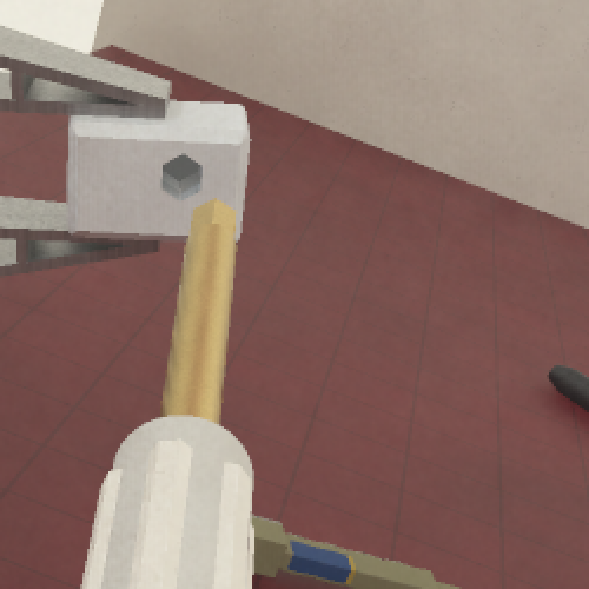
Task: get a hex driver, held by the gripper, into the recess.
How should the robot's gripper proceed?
Tilt the hex driver's tail end 5 deg right, pivoting on its leading end. Roll it 2 deg clockwise, as seen from its tail end. Move the hex driver 5.1 mm left and 2.7 mm to the far side. Then slide it straight in.
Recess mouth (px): [181, 177]
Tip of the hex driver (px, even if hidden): [214, 221]
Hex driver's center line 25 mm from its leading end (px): [205, 292]
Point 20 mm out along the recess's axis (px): [184, 220]
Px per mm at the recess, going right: 5.4
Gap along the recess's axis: 28.5 mm
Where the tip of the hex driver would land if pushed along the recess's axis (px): [208, 159]
